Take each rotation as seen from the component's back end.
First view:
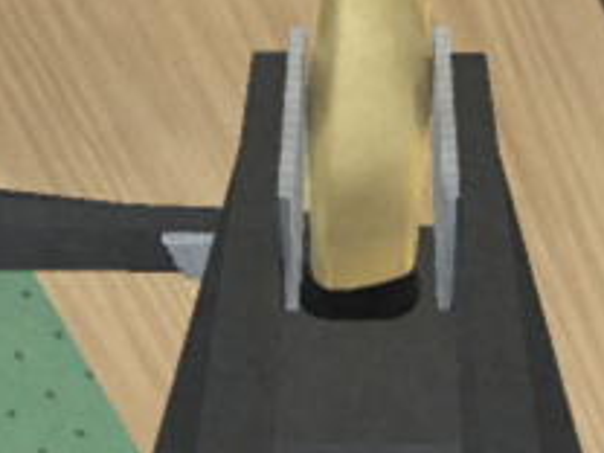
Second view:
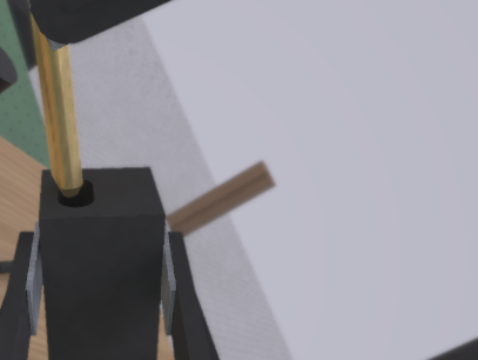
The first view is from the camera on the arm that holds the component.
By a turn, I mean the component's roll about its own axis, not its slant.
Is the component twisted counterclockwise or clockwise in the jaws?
counterclockwise

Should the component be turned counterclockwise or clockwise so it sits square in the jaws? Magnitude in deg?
13 deg clockwise
